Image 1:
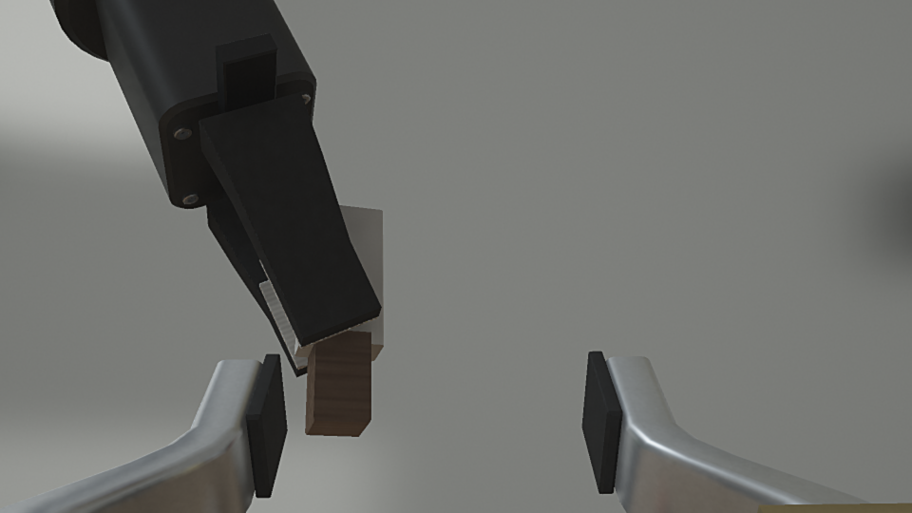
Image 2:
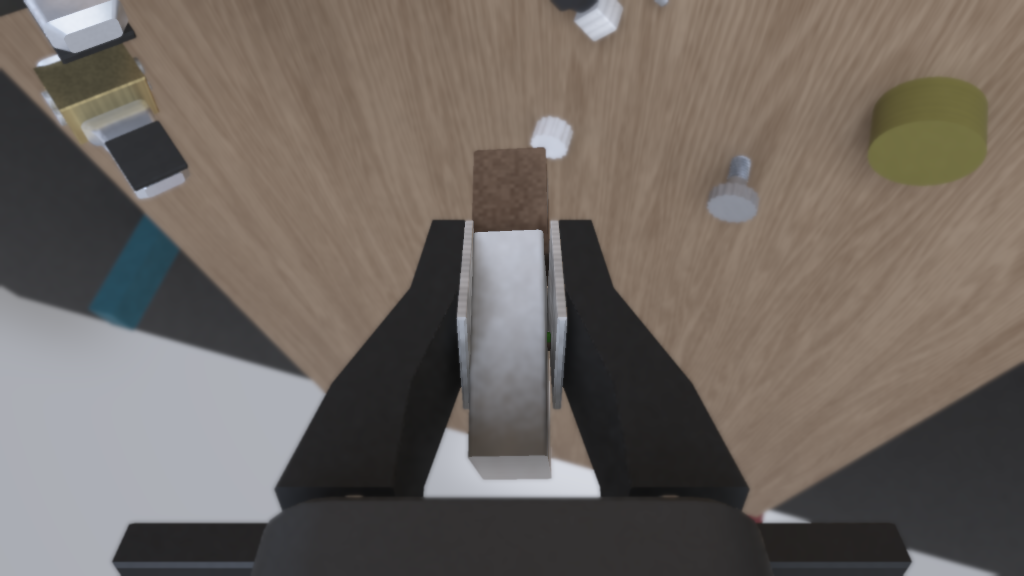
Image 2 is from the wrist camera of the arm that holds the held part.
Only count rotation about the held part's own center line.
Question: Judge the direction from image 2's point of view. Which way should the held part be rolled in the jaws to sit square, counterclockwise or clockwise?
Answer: Clockwise
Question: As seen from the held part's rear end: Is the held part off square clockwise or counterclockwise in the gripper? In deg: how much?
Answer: Counterclockwise, 4.8°
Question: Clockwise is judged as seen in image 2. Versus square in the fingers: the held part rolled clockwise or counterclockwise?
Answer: Counterclockwise
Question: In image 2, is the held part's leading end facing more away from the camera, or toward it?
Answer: Away
